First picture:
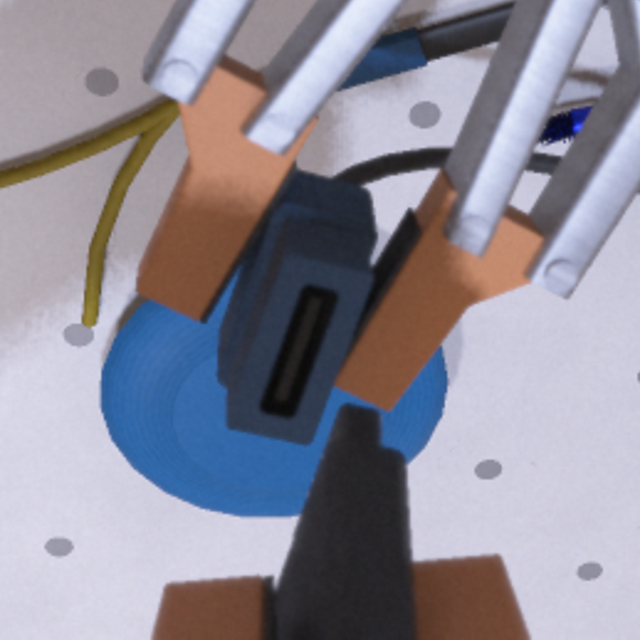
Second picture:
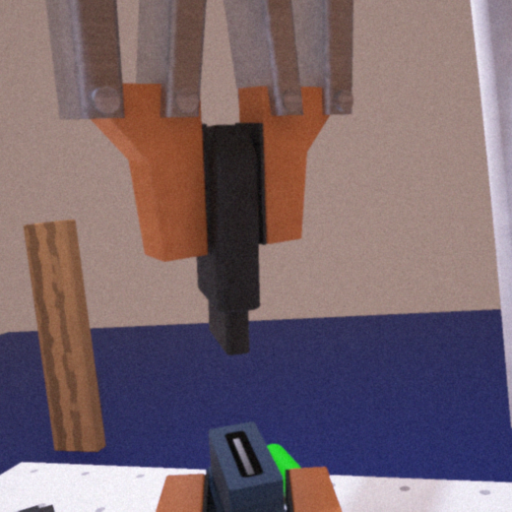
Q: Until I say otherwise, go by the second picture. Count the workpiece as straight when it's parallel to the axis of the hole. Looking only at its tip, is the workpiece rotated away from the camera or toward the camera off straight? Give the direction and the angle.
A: Toward the camera, 3°
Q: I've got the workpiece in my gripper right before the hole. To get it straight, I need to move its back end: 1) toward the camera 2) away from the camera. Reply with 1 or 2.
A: 1
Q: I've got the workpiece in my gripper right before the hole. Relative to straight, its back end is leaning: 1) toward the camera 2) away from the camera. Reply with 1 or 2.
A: 2
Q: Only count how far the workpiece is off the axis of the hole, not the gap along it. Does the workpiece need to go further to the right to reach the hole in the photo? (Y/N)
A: Y
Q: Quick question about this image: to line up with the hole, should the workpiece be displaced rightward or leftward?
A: It should be displaced rightward.
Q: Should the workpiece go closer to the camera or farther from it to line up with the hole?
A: Farther
